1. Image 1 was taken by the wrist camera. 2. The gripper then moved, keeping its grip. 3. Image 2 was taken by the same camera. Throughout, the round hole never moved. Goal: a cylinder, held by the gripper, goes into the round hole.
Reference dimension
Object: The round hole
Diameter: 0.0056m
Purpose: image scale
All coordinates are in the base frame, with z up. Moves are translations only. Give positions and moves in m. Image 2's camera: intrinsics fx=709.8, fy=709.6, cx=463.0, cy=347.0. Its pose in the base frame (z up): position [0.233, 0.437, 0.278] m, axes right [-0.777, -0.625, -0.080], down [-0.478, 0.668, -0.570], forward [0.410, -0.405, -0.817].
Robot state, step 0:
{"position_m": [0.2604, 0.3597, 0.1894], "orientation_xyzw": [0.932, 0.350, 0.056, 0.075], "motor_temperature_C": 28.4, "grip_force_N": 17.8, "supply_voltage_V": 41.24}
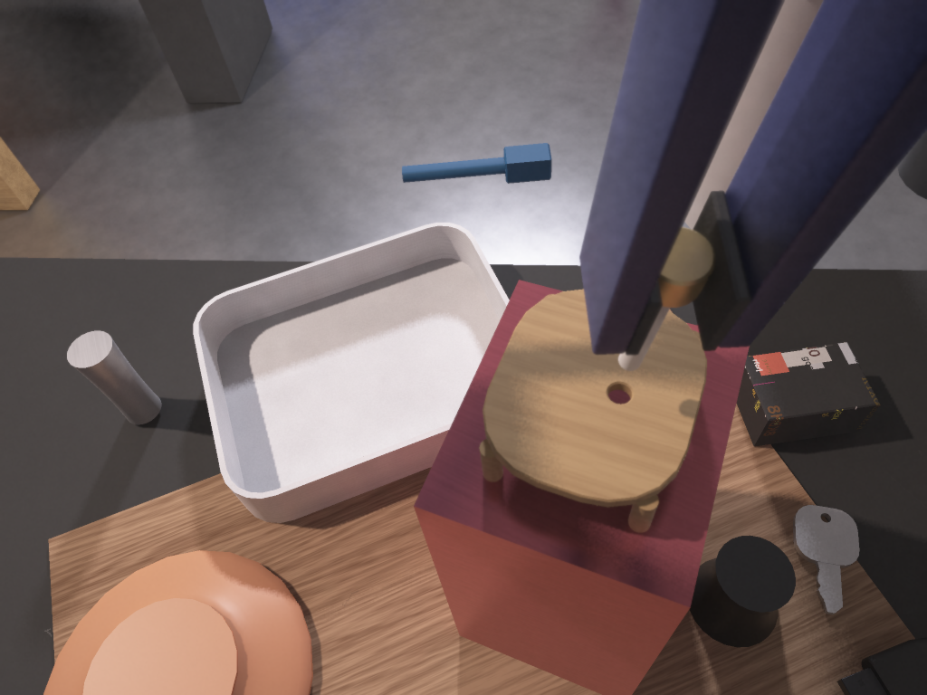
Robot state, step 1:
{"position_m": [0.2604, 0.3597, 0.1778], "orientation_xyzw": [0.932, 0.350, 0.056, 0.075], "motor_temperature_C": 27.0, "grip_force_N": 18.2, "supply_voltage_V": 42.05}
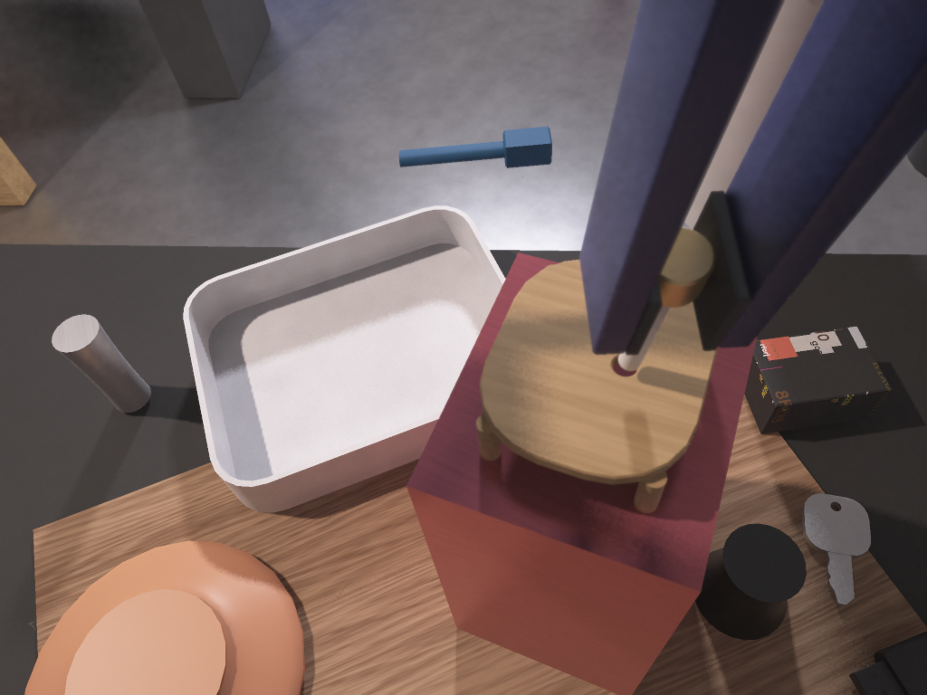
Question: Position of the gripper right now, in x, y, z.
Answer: [0.2604, 0.3597, 0.1778]
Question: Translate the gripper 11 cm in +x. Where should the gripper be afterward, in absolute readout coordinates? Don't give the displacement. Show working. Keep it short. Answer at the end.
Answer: Now at [0.2604, 0.3597, 0.1778]
Move by [0.1100, 0.0000, 0.0000]
x: 0.2604 + 0.1100 = 0.3704
y: 0.3597 + 0.0000 = 0.3597
z: 0.1778 + 0.0000 = 0.1778
=> [0.3704, 0.3597, 0.1778]
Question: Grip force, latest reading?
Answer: 18.2 N
